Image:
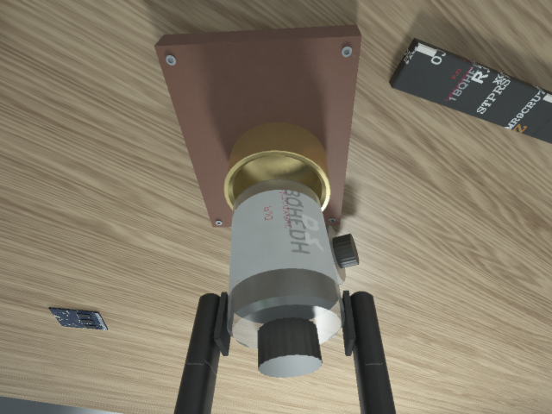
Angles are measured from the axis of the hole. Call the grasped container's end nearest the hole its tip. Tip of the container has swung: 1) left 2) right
1
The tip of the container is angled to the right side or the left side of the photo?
It is angled to the left side.
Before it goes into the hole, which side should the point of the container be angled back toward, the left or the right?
It should be angled back toward the right.
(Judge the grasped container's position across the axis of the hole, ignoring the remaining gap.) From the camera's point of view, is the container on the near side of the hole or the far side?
The far side.
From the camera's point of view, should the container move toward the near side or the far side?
Toward the near side.
